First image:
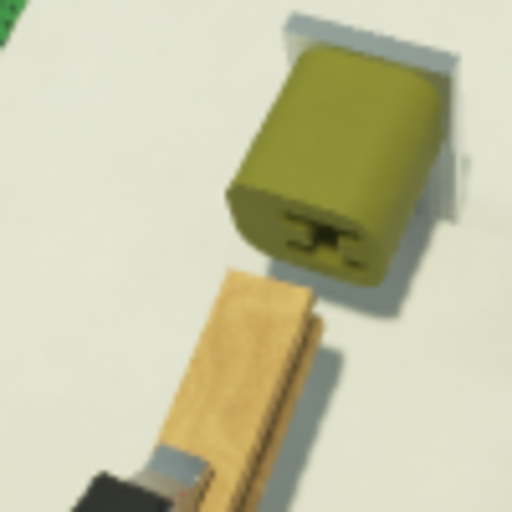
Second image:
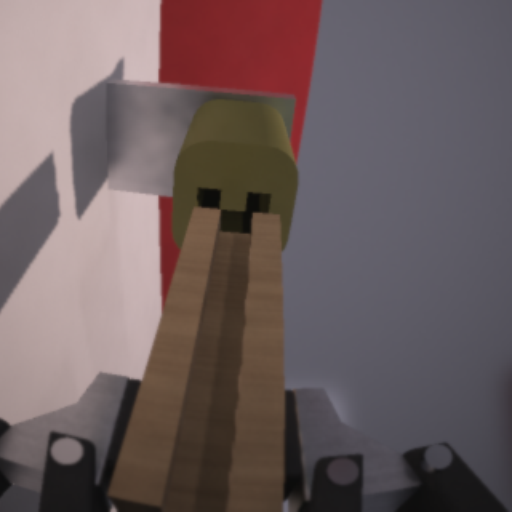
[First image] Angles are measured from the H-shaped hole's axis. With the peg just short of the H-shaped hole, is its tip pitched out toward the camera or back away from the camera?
Out toward the camera
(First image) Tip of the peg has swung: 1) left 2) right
1
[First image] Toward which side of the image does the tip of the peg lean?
Left
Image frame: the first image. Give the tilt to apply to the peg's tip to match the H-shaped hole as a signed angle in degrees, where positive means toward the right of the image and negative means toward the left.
+3°
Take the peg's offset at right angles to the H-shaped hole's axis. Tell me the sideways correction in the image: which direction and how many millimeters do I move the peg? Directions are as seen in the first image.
Right, 4.6 mm
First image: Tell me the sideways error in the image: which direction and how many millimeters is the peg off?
Left, 4.6 mm
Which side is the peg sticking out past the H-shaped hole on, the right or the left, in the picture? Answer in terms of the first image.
left
